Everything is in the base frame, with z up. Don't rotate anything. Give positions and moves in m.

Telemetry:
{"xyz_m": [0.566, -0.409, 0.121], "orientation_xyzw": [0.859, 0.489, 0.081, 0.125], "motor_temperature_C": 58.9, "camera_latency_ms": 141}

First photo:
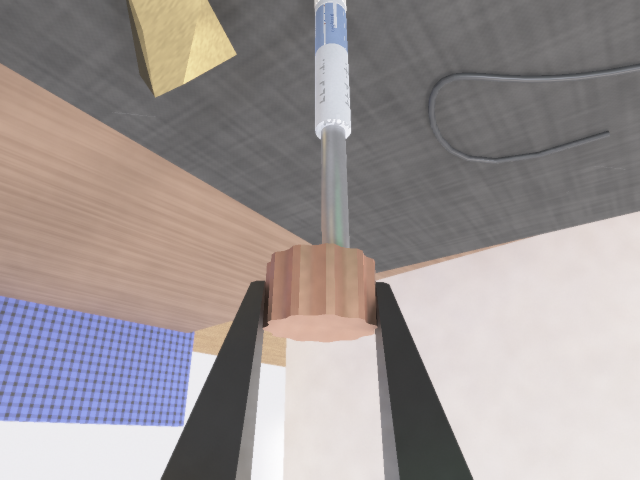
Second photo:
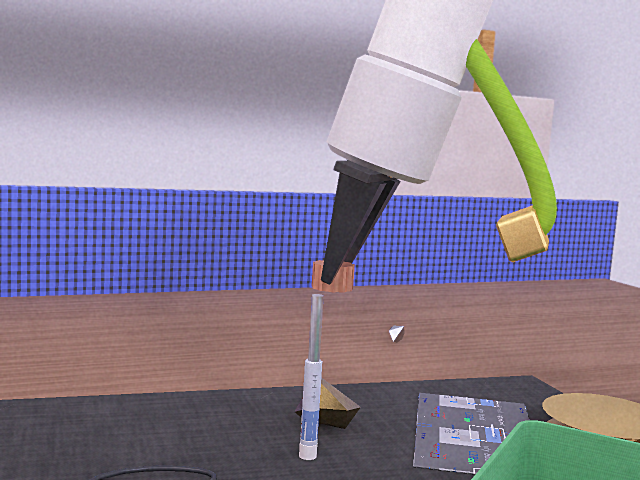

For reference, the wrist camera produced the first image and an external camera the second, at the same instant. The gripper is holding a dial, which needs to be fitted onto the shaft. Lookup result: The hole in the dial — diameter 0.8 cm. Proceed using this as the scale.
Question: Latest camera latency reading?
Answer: 141 ms

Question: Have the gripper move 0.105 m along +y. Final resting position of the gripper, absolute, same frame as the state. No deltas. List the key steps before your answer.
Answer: Now at [0.566, -0.409, 0.121]
Move by [0.000, 0.105, 0.000]
x: 0.566 + 0.000 = 0.566
y: -0.409 + 0.105 = -0.304
z: 0.121 + 0.000 = 0.121
=> [0.566, -0.304, 0.121]

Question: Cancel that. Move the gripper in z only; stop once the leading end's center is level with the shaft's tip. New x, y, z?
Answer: [0.566, -0.409, 0.116]
